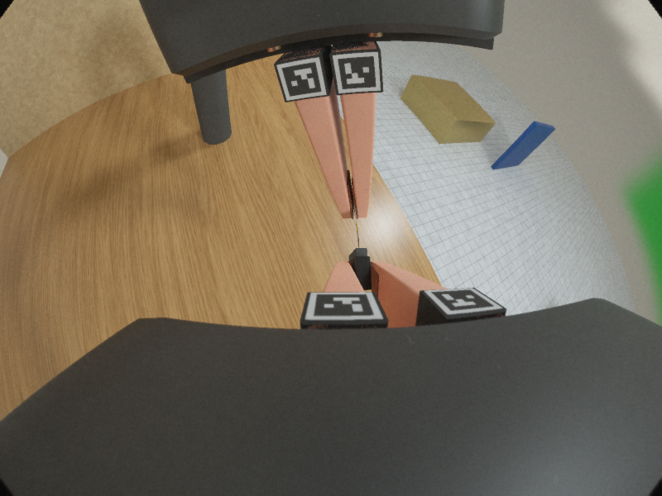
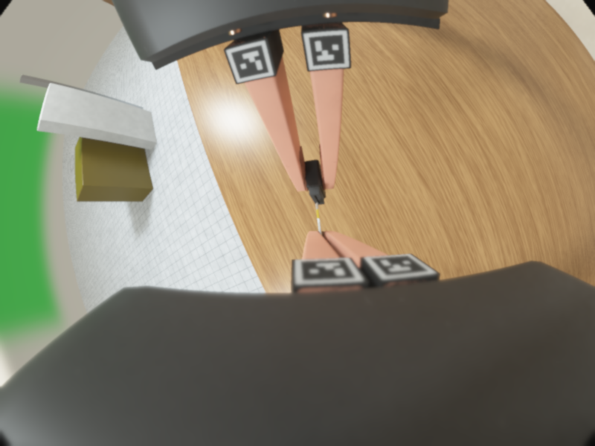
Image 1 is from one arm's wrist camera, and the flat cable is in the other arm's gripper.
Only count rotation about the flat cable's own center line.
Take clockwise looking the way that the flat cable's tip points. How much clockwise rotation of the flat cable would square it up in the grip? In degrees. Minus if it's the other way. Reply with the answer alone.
3

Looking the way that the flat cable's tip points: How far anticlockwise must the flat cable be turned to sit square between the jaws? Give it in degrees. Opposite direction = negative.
-3

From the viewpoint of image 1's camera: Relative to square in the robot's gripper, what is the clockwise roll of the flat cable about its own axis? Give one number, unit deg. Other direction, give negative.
3

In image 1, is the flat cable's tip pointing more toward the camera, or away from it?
toward
